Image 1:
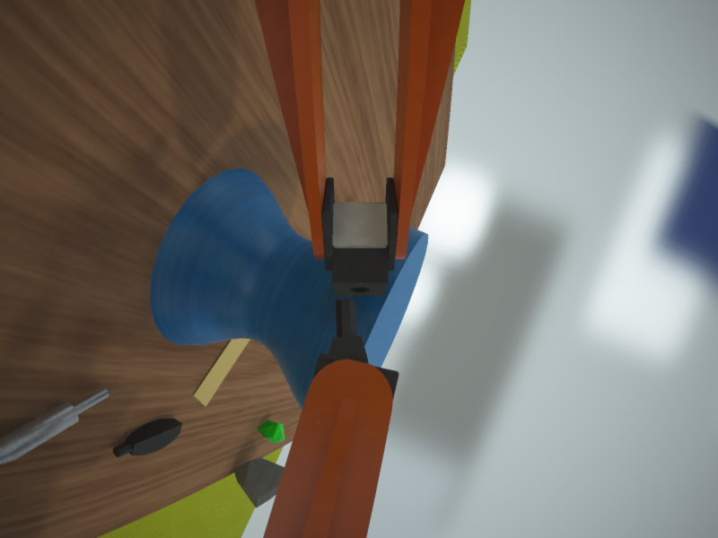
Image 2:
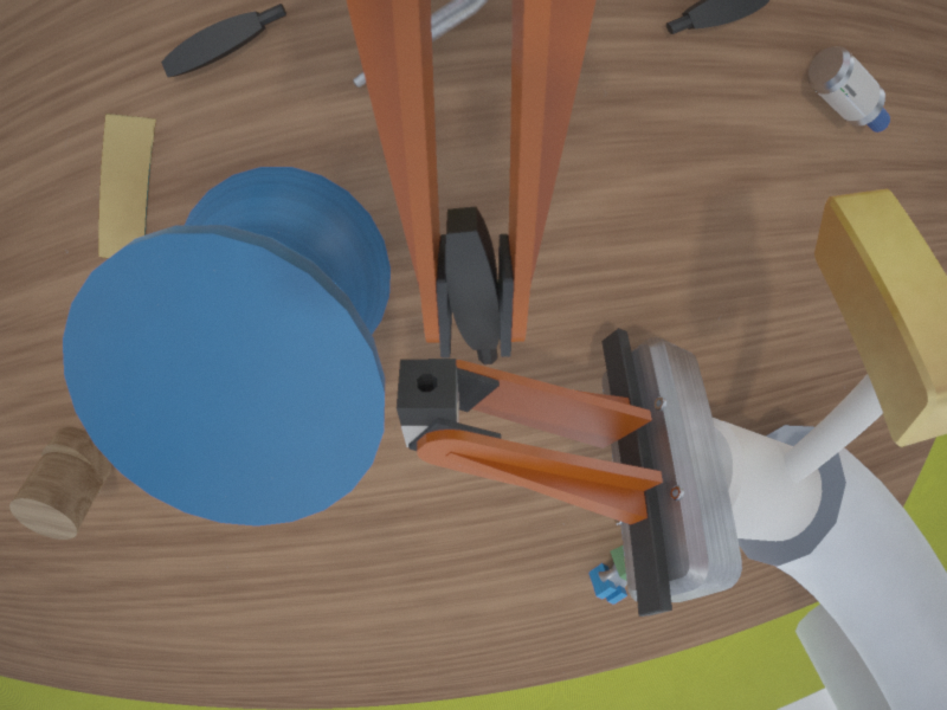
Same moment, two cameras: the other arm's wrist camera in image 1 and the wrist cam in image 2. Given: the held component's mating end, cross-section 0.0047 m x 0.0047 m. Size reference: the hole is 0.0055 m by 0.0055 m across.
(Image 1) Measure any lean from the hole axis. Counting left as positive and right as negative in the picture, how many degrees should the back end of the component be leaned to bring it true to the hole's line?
2.7°
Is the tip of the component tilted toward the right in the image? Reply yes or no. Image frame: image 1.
no
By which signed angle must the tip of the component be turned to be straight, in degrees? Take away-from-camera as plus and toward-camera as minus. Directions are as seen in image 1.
+6.4°
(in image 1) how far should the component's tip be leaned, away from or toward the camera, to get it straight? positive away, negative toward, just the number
+6.4°
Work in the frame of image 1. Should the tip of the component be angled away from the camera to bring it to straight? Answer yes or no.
yes
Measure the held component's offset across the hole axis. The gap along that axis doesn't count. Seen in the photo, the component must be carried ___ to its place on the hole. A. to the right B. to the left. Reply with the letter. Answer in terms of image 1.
A
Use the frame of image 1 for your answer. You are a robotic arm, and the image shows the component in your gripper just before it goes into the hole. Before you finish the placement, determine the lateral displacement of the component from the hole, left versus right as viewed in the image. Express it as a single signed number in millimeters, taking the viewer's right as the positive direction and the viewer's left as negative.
-3.7 mm
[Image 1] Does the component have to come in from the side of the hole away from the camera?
No
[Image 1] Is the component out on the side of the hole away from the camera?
No
